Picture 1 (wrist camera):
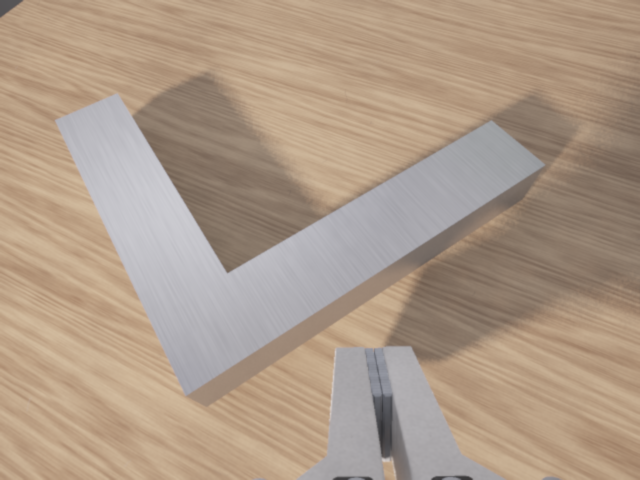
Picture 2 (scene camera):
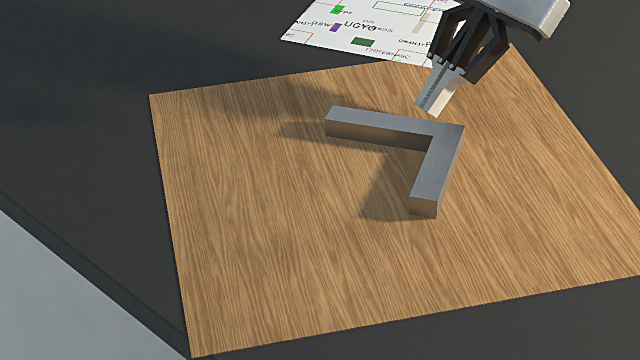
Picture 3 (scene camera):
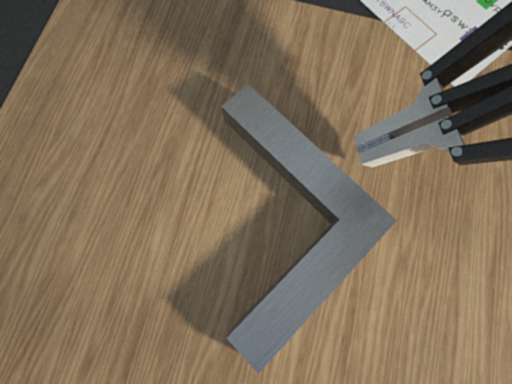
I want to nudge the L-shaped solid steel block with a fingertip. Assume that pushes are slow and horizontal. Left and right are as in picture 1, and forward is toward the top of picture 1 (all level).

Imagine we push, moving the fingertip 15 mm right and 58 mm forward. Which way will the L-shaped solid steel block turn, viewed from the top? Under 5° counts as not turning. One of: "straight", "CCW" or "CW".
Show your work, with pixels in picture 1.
The push goes from (373, 376) to (406, 196).
In picture 1, it goes mostly up.
The center of mass is at (265, 230). Projected to the push's height, it's at (263, 223).
The push's line passes right of the center of mass.
Pushing up, right of the center of mass, turns it counterclockwise.
Answer: CCW

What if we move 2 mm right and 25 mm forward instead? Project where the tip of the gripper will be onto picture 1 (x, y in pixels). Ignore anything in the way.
(375, 289)

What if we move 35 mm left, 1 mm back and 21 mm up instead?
(224, 365)

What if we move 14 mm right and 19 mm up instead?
(441, 358)
